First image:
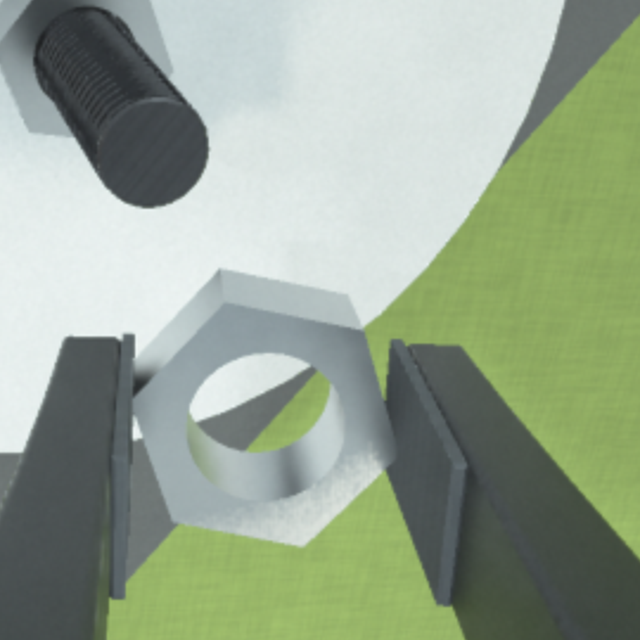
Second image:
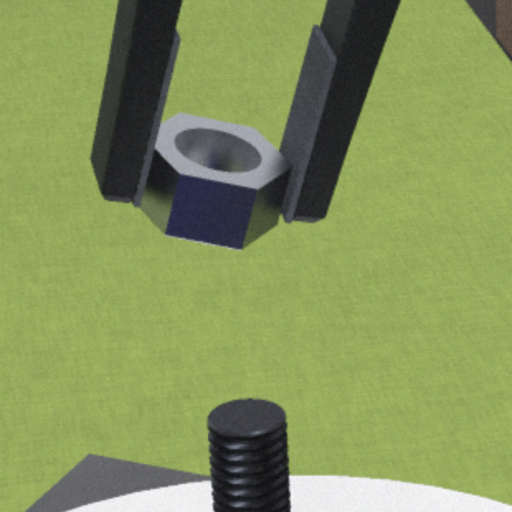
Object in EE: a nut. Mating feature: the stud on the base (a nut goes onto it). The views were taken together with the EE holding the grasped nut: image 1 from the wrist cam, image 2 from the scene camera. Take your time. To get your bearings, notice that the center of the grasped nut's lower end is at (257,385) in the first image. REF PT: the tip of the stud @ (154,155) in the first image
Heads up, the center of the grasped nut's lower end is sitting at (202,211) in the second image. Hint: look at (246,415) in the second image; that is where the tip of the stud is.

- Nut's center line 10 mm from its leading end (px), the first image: (265,428)
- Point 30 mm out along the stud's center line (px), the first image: (245,281)
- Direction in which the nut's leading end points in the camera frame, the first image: [0.00, -0.38, 0.93]
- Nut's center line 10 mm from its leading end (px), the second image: (217,151)
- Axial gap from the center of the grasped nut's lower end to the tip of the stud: 28.0 mm
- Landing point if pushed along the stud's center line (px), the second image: (213,385)
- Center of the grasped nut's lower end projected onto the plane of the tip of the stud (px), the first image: (174,255)

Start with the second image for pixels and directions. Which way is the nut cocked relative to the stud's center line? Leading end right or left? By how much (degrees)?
Left, 16°

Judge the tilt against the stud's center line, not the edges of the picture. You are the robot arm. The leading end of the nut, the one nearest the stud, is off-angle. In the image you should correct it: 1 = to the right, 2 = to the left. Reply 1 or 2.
1

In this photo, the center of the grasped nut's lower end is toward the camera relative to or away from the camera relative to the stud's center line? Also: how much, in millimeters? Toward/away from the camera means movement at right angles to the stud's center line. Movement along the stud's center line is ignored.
Away, 10.3 mm

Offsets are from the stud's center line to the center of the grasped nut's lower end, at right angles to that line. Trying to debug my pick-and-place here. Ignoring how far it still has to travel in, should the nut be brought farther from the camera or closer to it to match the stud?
Closer

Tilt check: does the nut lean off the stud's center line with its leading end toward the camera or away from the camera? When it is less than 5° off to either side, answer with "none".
Away
